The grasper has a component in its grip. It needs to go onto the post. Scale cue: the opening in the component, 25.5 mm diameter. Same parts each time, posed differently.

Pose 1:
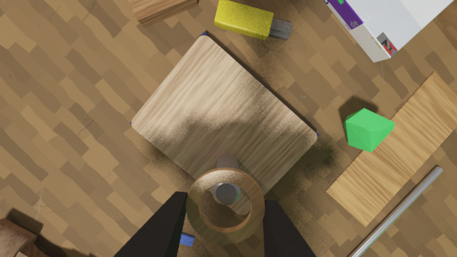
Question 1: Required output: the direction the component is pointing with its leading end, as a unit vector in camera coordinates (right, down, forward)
[0.02, -0.17, 0.99]

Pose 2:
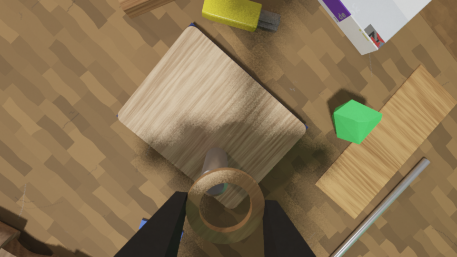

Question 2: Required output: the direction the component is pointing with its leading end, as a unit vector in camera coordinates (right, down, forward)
[-0.09, -0.18, 0.98]

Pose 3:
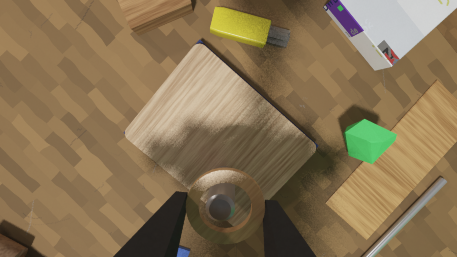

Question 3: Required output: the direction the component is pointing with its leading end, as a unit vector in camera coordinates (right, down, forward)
[0.02, -0.17, 0.99]

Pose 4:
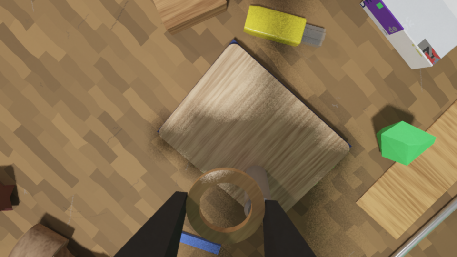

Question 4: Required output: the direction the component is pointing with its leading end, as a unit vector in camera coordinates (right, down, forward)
[0.02, -0.17, 0.99]

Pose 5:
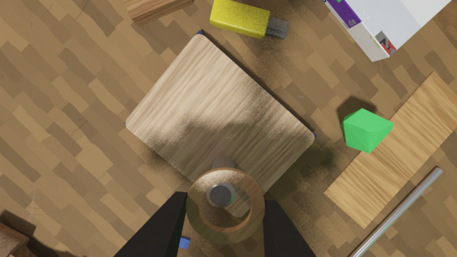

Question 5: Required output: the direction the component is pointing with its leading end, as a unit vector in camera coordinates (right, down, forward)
[0.02, -0.17, 0.99]

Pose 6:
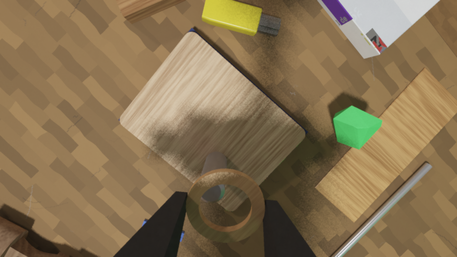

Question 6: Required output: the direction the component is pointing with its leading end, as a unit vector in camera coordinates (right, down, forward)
[0.04, -0.25, 0.97]

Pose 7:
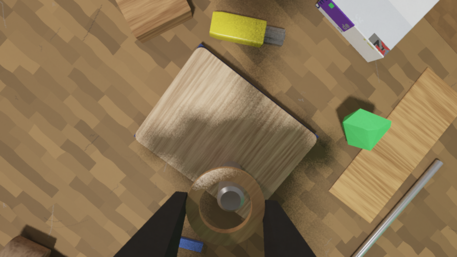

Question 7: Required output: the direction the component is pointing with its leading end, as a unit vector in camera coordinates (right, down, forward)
[-0.04, -0.07, 1.00]

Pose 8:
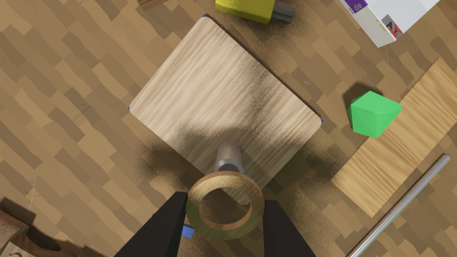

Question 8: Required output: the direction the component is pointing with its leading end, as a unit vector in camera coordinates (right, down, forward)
[-0.06, -0.37, 0.93]
